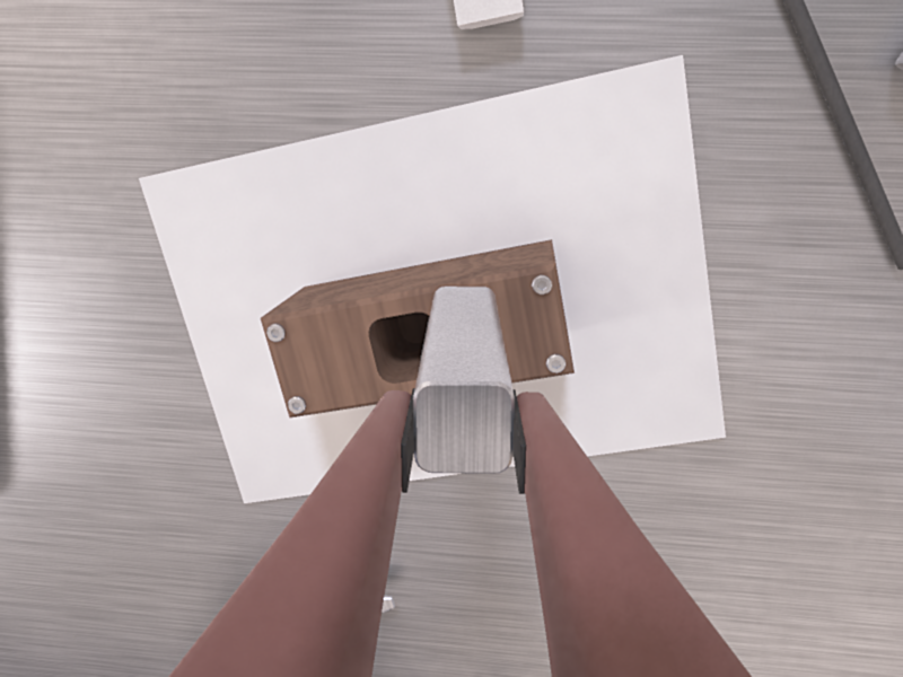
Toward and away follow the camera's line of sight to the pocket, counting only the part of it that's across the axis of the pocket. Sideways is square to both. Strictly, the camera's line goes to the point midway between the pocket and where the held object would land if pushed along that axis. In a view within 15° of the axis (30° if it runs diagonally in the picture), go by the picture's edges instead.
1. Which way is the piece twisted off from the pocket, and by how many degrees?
Clockwise, 12°
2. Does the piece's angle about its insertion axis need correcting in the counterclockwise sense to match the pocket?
Yes.
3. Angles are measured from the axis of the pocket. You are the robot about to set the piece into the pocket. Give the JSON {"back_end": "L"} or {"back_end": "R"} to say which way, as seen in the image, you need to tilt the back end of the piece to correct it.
{"back_end": "L"}
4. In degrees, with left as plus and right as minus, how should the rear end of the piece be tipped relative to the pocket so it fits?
+4°
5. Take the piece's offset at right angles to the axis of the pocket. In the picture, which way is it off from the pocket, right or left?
right
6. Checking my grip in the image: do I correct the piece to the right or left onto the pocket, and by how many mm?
Left, 12.7 mm
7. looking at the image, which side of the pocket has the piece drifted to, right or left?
right
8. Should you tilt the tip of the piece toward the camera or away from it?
toward
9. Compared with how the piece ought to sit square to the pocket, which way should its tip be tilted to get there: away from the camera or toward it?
Toward it
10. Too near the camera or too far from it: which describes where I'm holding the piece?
Too near the camera.
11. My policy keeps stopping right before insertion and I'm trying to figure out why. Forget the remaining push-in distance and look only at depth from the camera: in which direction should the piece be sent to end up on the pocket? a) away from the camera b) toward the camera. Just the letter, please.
a
